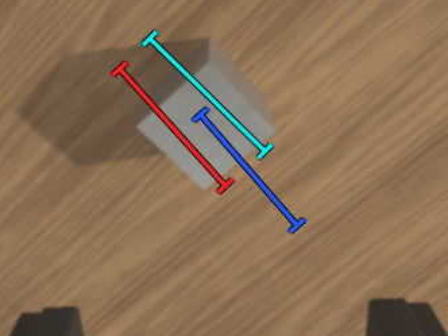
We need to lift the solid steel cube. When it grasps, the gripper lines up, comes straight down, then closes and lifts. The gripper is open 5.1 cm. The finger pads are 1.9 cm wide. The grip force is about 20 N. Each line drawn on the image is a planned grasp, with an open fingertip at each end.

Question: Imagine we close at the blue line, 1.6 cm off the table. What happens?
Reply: A finger hits the solid steel cube on the way in.
